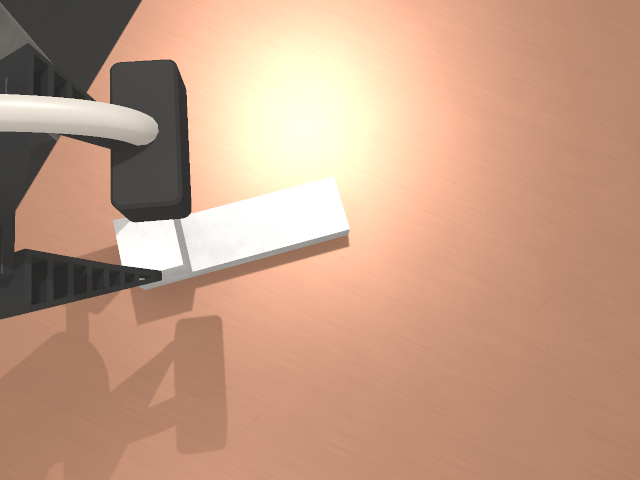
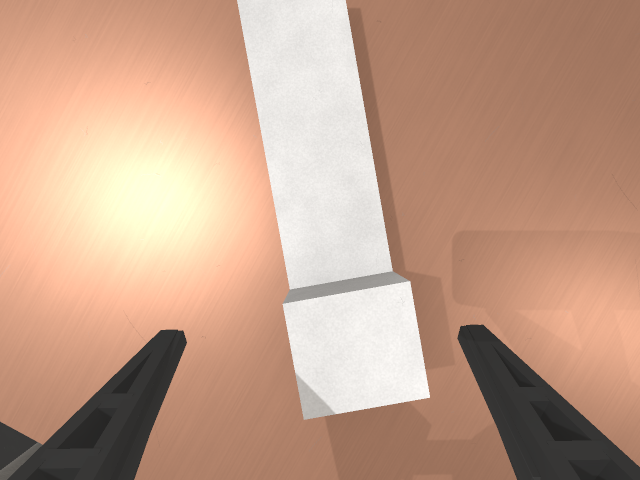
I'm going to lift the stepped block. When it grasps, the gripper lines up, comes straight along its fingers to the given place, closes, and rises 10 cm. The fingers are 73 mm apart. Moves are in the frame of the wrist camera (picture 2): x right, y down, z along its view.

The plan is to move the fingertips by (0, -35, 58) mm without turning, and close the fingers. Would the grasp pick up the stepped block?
Yes
